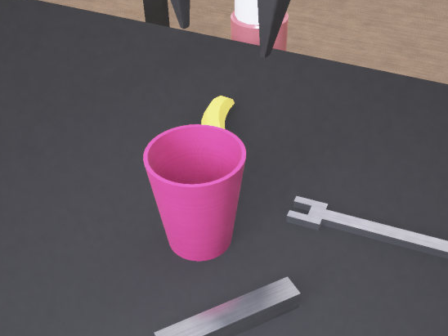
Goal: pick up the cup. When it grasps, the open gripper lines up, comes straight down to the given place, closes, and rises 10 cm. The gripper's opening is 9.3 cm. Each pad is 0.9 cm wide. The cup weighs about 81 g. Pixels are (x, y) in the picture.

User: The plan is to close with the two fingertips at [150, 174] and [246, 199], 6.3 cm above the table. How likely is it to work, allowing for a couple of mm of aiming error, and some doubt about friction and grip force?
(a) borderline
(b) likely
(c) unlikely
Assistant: b
